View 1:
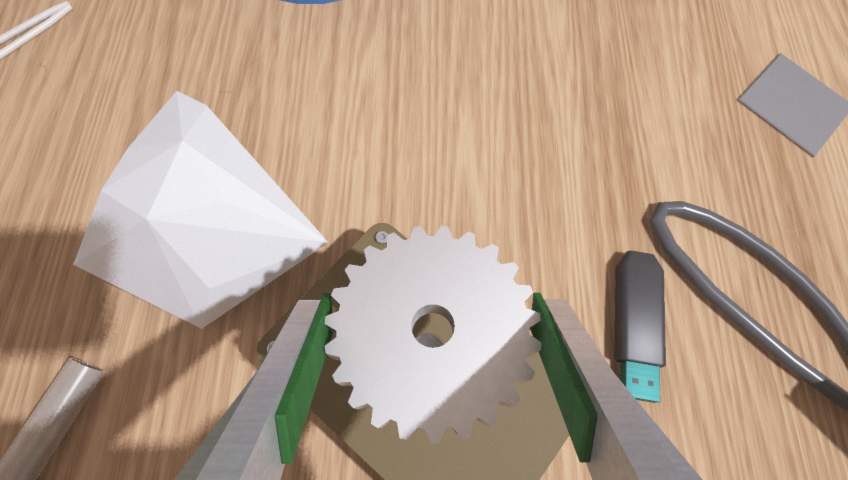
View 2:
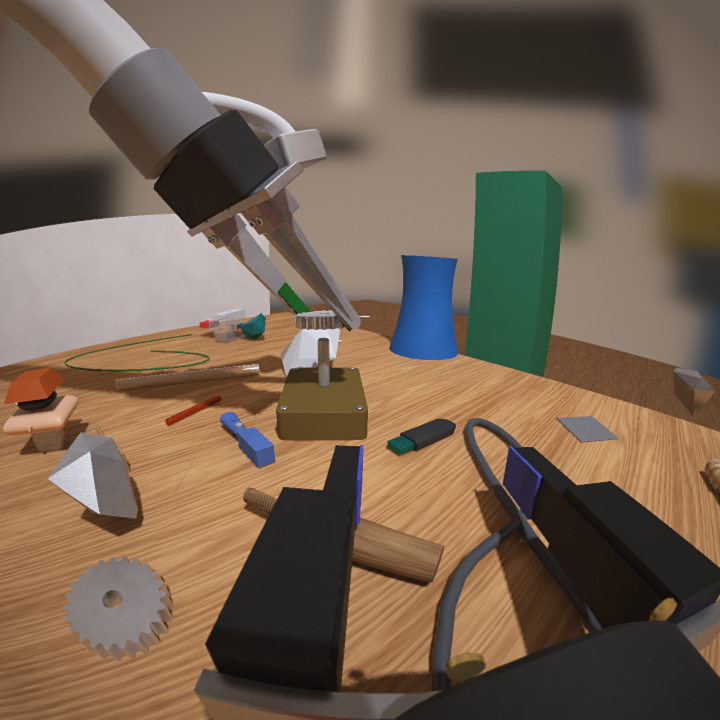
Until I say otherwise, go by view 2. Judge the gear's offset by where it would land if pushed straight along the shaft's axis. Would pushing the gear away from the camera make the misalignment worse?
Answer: Yes
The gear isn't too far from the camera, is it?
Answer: Yes, it is.
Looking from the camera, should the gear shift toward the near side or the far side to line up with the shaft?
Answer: Near side
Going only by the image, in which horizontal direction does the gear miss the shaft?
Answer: Rightward
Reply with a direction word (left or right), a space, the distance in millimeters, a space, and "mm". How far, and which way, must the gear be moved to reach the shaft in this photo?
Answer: left 1.9 mm
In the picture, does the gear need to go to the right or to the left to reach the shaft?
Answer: It needs to go to the left.
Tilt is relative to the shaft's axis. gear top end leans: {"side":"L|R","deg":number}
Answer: {"side":"L","deg":2.3}
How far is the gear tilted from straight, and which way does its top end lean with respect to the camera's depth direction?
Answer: 3.7 degrees, top end away from the camera
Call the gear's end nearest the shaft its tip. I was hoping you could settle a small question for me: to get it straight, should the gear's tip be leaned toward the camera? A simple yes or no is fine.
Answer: No
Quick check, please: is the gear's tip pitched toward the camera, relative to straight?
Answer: Yes
